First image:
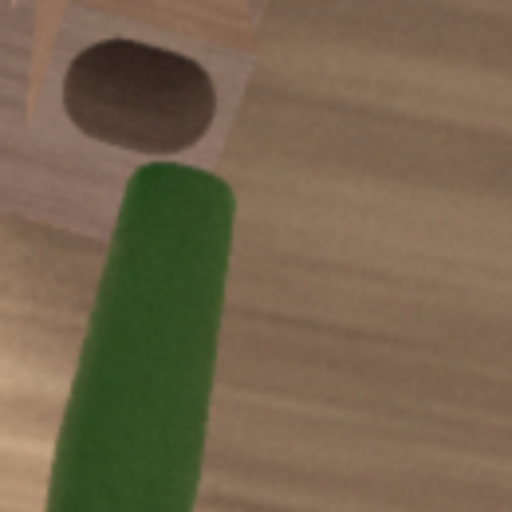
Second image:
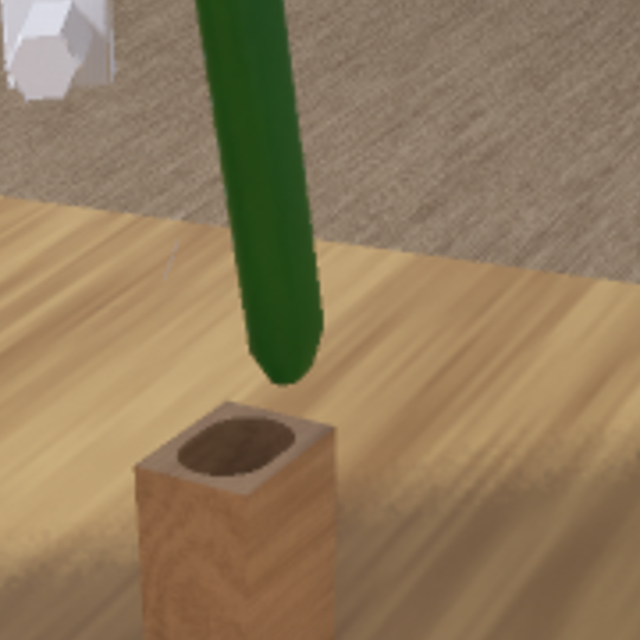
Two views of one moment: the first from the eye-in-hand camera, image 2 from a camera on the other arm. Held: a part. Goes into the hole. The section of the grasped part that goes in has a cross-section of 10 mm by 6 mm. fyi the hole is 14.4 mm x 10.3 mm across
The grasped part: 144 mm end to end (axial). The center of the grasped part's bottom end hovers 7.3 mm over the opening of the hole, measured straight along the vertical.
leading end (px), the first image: [183, 183]
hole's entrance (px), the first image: [139, 98]
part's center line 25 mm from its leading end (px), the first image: [161, 294]
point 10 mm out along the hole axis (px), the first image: [140, 144]
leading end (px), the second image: [291, 370]
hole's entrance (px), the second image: [236, 445]
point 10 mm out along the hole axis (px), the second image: [234, 358]
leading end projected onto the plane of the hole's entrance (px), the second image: [292, 433]
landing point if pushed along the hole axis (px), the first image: [181, 149]
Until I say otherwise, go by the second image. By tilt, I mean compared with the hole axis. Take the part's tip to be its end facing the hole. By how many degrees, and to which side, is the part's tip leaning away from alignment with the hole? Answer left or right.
7 degrees, right
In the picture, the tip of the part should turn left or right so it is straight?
left
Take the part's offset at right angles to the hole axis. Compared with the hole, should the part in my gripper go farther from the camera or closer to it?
It should go closer to the camera.
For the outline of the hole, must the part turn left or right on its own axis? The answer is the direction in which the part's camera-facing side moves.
left
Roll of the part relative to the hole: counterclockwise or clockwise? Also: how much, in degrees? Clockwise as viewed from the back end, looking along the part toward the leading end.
4° counterclockwise
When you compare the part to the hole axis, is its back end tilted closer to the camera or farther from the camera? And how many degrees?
5° closer
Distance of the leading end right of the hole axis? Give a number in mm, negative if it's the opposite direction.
6
